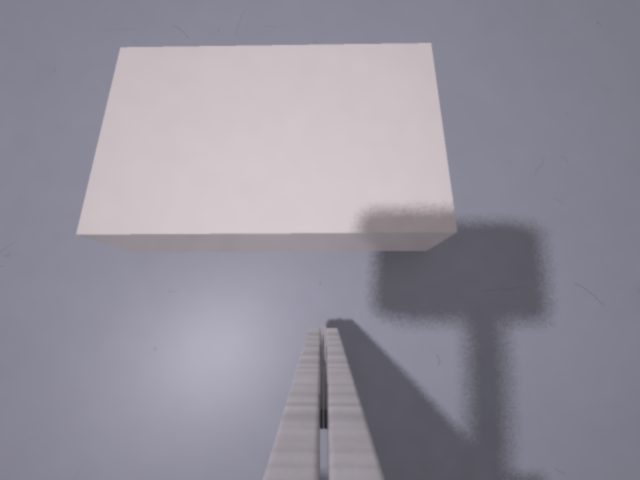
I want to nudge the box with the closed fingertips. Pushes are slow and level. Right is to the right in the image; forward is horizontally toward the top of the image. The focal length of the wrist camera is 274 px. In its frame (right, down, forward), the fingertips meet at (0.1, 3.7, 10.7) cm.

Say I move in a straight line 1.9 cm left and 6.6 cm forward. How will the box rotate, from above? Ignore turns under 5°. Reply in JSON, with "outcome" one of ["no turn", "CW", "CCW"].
{"outcome": "no turn"}

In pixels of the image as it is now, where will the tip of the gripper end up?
(280, 182)
